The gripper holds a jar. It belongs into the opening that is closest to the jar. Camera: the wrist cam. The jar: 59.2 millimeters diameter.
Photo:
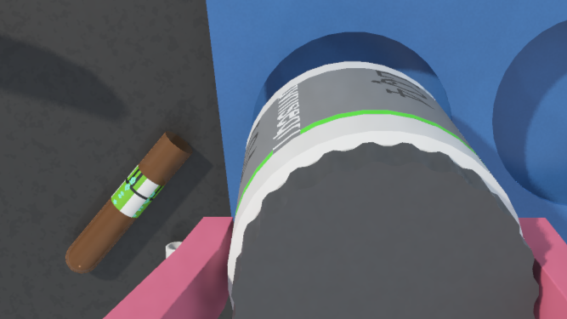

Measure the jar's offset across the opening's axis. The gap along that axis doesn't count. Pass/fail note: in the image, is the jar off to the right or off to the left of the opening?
Off to the left
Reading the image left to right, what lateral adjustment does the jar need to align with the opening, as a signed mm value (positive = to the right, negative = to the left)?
+3.0 mm
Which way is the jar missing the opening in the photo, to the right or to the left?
It's missing it to the left.
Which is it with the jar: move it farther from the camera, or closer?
Move it closer to the camera, 3.2 mm.
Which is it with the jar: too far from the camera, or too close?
Too far from the camera, 3.2 mm.
